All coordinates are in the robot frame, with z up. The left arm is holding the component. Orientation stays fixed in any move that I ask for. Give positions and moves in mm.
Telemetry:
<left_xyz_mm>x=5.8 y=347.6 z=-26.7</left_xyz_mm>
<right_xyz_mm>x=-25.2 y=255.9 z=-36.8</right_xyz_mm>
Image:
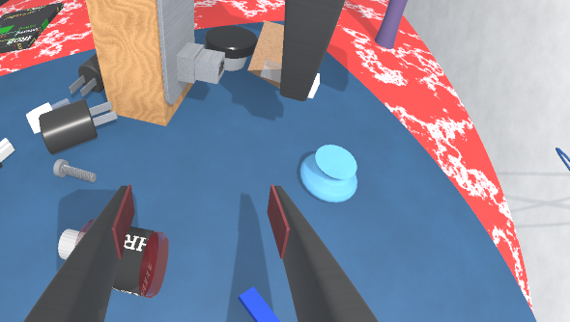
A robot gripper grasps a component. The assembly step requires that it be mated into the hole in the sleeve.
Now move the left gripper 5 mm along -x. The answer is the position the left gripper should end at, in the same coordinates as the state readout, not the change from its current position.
x=0.8 y=347.6 z=-26.7
